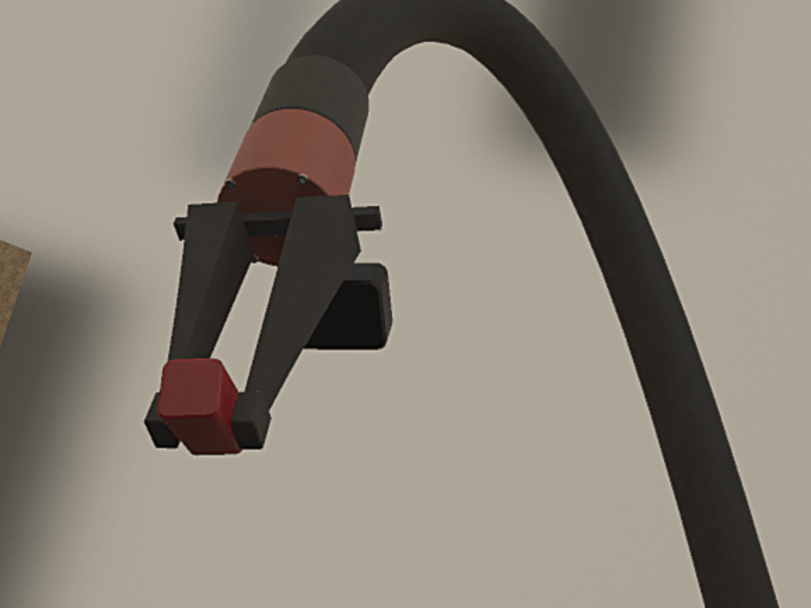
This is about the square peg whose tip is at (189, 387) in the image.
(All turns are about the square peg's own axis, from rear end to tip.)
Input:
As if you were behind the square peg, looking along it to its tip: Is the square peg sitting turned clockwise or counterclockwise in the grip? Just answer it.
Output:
Clockwise
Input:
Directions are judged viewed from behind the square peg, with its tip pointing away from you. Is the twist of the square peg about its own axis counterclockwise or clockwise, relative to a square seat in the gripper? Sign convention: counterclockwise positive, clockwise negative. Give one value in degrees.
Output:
-4
